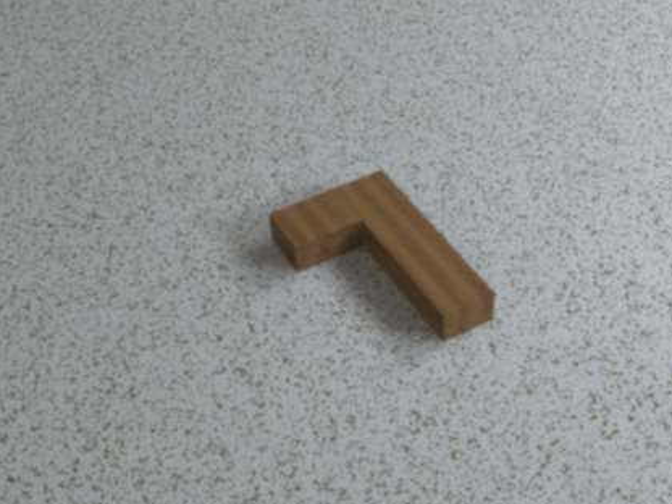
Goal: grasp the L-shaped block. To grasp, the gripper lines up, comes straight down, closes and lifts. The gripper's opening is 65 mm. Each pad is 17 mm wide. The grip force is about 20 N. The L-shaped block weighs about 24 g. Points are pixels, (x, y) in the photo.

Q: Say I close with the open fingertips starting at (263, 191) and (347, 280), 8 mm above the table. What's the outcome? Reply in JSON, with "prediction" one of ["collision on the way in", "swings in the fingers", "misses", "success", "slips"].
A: {"prediction": "success"}
